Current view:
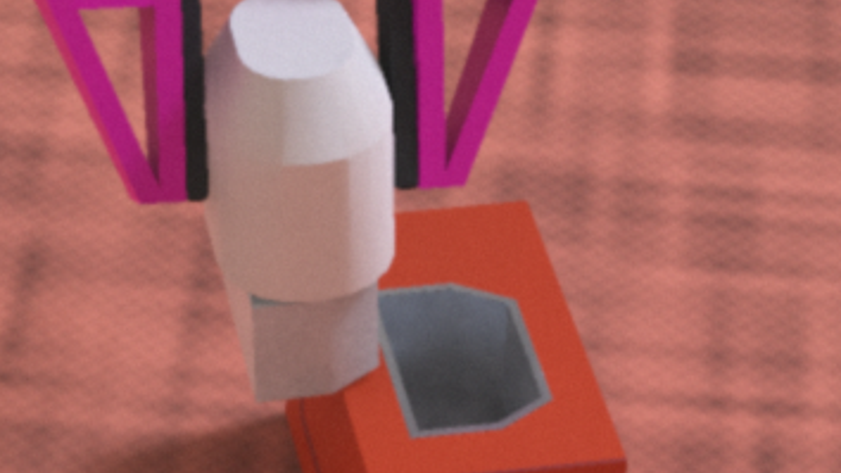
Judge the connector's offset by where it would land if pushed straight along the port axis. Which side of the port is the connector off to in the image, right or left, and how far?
Left, 14.0 mm
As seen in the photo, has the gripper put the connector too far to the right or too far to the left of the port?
It has put it too far to the left.
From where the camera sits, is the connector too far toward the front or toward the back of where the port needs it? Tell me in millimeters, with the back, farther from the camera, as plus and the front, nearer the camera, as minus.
+2.2 mm
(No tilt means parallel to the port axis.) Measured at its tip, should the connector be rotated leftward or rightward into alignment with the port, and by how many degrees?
Leftward, 3°
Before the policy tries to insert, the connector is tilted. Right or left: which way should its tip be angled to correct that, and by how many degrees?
Left, 3 degrees
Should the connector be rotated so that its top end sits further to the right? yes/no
yes
